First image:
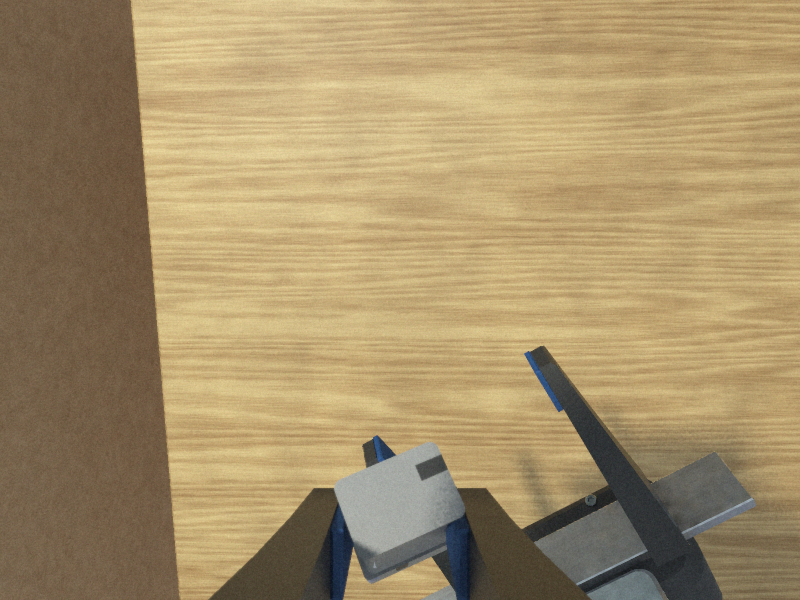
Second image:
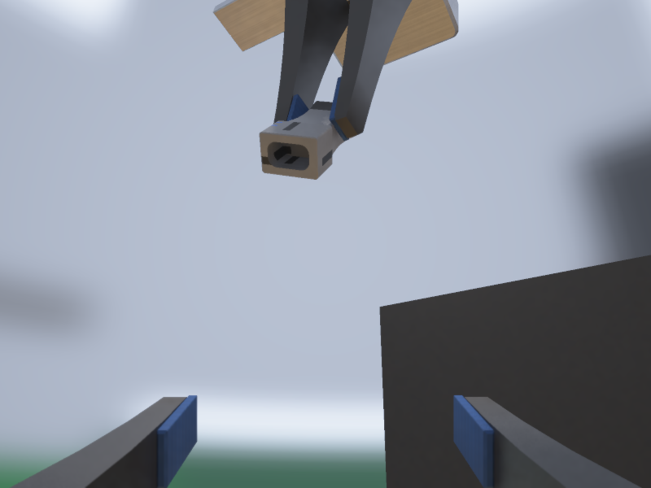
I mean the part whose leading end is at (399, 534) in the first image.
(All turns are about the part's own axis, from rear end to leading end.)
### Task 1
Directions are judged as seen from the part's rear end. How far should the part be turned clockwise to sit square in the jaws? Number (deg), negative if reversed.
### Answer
23
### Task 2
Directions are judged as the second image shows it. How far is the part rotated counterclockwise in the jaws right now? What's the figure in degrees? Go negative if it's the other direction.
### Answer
-23
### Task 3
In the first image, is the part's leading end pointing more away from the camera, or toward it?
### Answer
away
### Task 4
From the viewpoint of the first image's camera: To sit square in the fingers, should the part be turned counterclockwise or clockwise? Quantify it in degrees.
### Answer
23° clockwise
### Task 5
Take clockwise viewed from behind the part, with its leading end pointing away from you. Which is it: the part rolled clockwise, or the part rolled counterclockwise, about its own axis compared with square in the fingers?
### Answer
counterclockwise
